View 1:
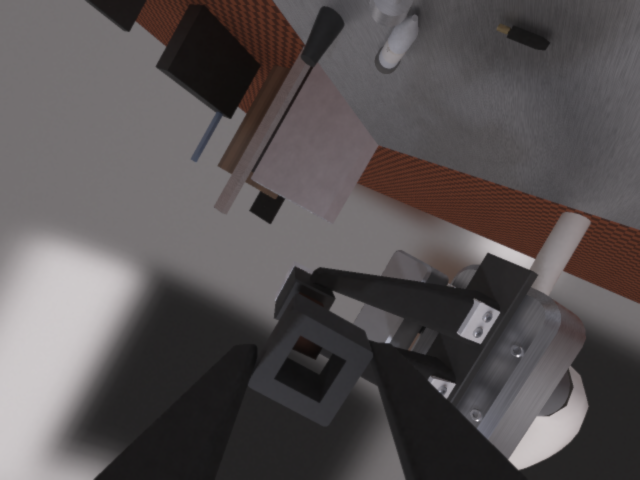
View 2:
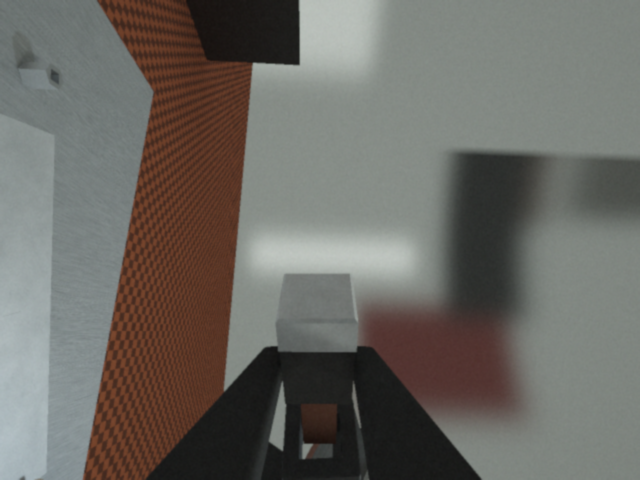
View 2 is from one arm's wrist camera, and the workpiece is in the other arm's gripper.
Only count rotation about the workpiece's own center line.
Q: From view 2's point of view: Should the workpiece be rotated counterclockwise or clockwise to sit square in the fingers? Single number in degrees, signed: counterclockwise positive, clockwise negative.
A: -31

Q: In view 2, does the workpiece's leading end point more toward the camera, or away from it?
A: Toward
